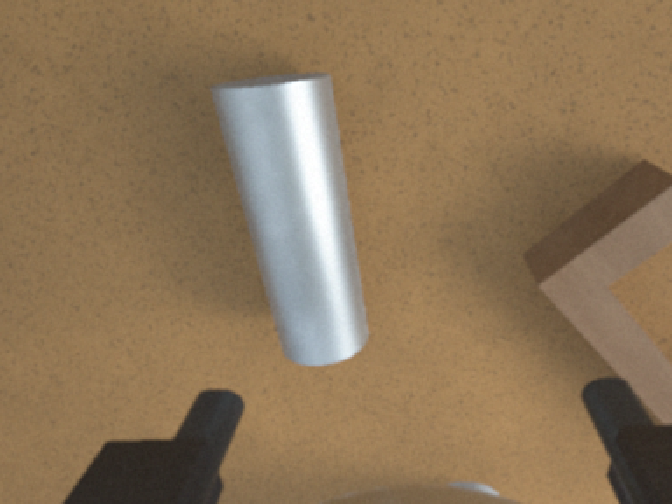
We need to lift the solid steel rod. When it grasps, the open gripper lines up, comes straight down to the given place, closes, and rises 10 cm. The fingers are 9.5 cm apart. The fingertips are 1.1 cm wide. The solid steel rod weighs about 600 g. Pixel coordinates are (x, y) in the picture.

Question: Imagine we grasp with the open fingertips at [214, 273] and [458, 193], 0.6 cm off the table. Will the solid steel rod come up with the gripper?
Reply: Yes.
